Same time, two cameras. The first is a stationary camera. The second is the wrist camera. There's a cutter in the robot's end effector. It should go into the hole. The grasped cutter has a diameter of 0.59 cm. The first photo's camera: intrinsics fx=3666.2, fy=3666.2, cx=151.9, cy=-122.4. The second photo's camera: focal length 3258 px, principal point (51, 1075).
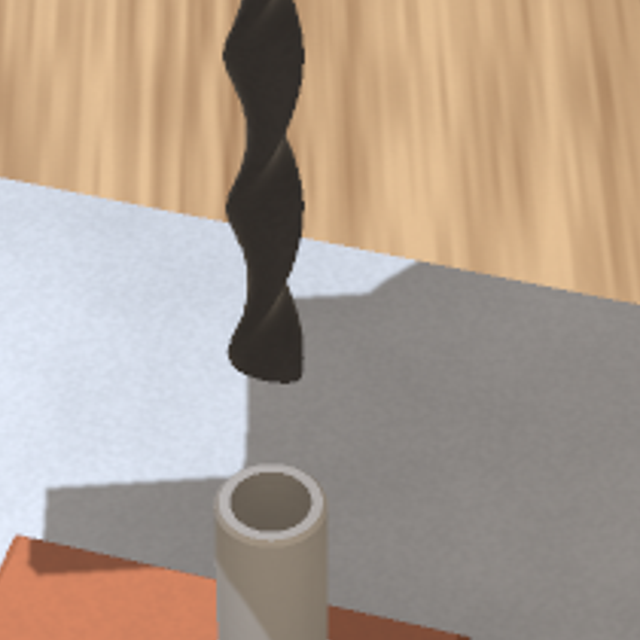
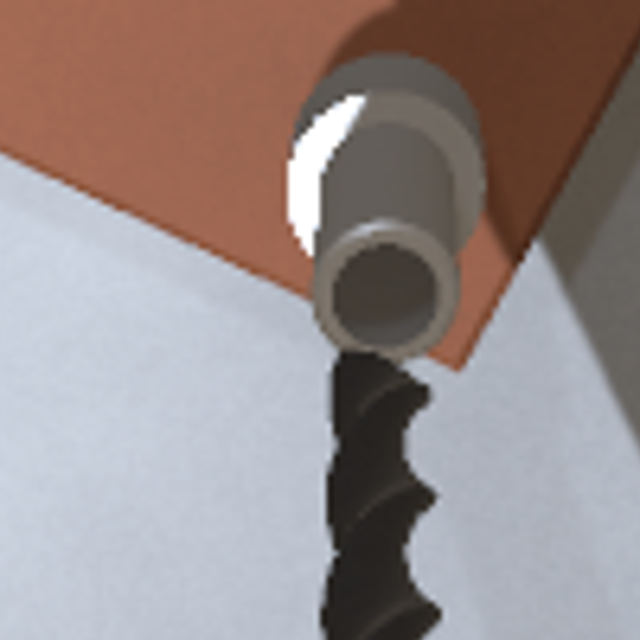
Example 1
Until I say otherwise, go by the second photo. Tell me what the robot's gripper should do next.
It's lined up and straight, so push it straight in.
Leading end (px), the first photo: (265, 368)
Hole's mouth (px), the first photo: (270, 501)
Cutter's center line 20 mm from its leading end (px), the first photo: (264, 174)
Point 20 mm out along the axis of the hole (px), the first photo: (268, 318)
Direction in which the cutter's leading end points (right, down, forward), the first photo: [0.02, 0.80, 0.60]
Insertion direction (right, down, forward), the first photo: [0.03, 0.80, 0.60]
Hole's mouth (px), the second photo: (385, 296)
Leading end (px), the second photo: (380, 380)
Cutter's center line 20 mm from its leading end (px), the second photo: (381, 518)
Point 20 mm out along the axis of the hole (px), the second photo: (384, 414)
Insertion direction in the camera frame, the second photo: [0.09, -0.53, 0.84]
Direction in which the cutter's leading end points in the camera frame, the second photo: [0.08, -0.54, 0.84]
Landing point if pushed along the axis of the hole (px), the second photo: (381, 296)
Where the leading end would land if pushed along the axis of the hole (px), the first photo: (267, 501)
